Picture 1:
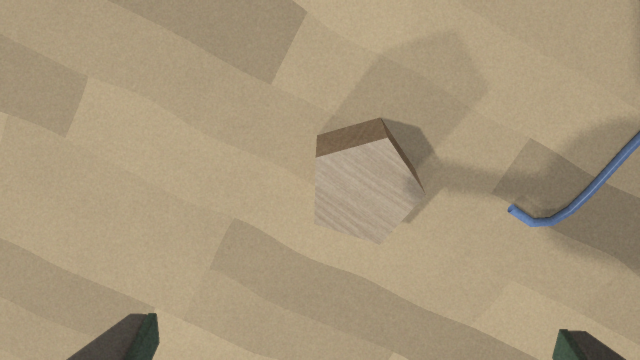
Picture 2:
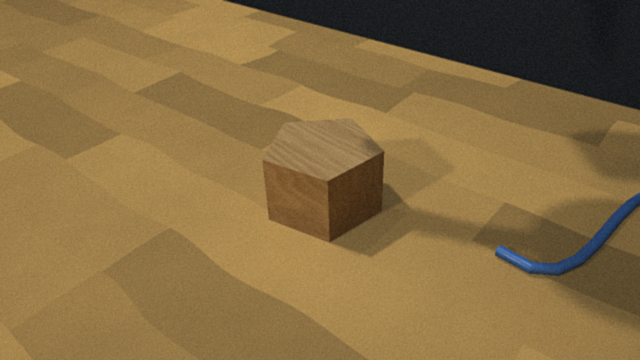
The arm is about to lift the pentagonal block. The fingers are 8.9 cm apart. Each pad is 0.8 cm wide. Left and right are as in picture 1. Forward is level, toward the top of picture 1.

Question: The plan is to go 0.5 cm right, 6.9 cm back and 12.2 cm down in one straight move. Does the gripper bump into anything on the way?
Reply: No.
